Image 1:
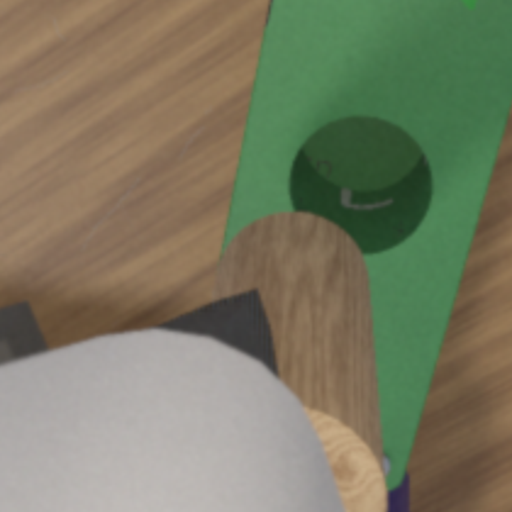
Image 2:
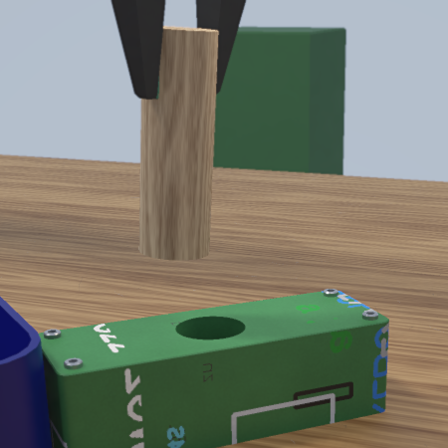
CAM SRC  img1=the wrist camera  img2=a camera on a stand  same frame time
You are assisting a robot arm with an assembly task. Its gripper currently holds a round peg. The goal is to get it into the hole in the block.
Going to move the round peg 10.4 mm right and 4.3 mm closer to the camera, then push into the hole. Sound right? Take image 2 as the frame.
Not yet. Swing the round peg's tail end 4.0° left, pivoting on its tip. Then make that move, and push it straight in.
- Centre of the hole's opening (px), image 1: (360, 187)
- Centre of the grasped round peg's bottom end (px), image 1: (292, 286)
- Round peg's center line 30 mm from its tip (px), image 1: (287, 367)
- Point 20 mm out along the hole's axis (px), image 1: (358, 233)
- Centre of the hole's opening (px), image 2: (210, 327)
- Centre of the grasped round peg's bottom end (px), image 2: (174, 251)
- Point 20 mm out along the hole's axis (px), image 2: (208, 267)
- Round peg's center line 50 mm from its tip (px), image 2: (178, 85)
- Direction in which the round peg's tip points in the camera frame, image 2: [-0.07, 0.93, 0.36]
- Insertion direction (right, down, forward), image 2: [0.00, 0.93, 0.37]
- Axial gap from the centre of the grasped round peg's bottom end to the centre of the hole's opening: 24.3 mm
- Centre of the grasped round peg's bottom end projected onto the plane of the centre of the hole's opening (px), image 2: (177, 324)
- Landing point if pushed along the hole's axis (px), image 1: (301, 226)
